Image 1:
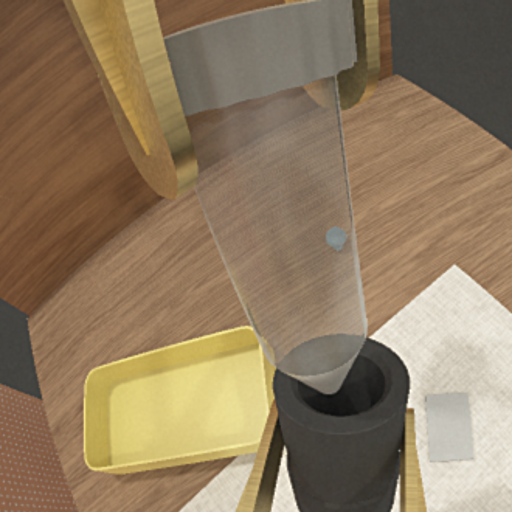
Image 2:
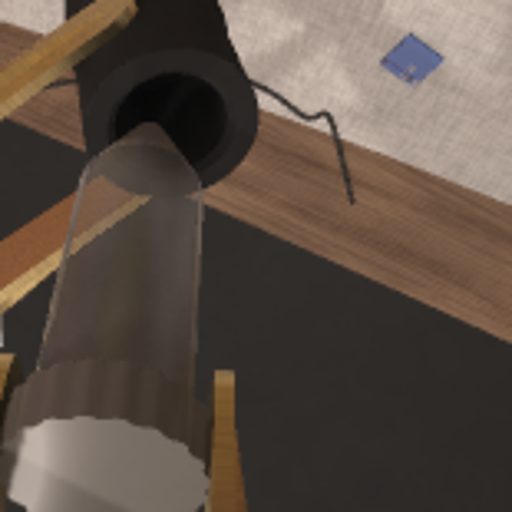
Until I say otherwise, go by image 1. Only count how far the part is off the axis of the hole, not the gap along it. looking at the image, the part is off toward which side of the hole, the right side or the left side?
the left side

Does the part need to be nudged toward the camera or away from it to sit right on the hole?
Away from it

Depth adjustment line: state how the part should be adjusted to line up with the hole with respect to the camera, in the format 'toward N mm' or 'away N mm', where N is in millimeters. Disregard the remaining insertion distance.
away 4.6 mm

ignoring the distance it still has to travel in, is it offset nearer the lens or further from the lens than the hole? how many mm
nearer the lens, 4.6 mm

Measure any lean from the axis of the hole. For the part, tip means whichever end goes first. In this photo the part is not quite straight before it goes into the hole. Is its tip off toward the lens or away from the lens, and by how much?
Away from the lens, 9°

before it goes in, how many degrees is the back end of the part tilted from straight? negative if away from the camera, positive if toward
+9°

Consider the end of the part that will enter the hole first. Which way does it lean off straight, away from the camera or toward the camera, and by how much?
Away from the camera, 9°

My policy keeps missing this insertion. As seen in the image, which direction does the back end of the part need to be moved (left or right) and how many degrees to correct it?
Right, 8 degrees

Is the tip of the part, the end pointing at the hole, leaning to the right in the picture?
Yes
